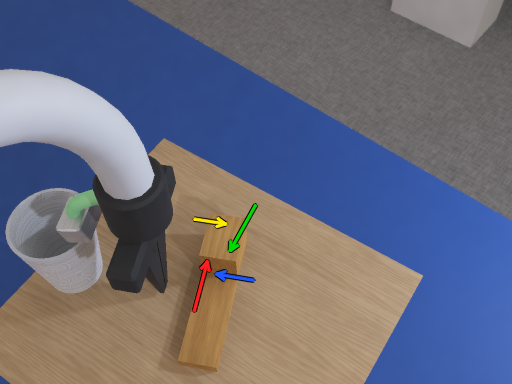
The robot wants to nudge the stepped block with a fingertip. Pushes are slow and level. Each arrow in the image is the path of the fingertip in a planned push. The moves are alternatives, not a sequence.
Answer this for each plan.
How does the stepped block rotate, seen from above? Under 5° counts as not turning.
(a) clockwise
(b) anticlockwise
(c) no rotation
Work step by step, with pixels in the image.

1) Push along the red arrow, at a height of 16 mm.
Center of mass: [219, 270]
Path: [194, 310] to [207, 261]
Looking along the push, its line passes 16 mm left of the center of mass.
Pushing on the left turns it clockwise.
Answer: a

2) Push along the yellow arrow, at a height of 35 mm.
Center of mass: [219, 270]
Path: [194, 219] to [225, 223]
Looking along the push, its line passes 51 mm left of the center of mass.
Pushing on the left turns it clockwise.
Answer: a
